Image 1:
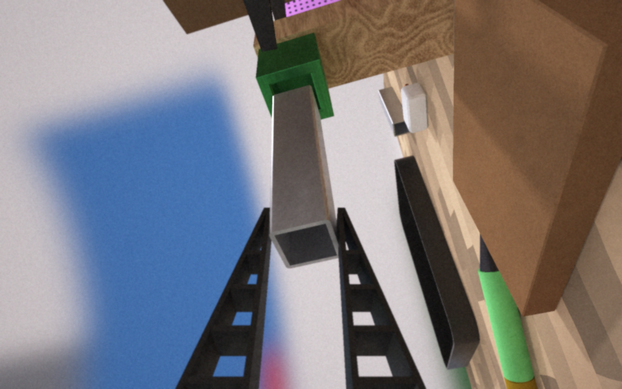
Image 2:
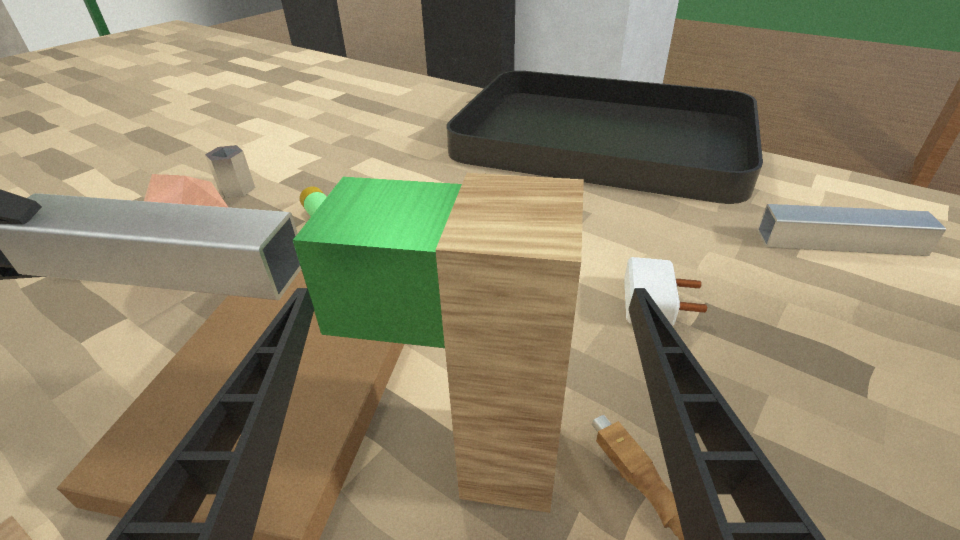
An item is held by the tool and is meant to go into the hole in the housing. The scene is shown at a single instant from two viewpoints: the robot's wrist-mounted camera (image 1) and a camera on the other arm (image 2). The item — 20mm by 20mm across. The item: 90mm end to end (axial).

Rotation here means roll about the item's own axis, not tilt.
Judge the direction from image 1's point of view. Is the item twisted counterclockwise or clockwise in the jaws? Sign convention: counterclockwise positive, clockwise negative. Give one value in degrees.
+15

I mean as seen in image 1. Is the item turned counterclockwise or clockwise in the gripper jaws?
Counterclockwise
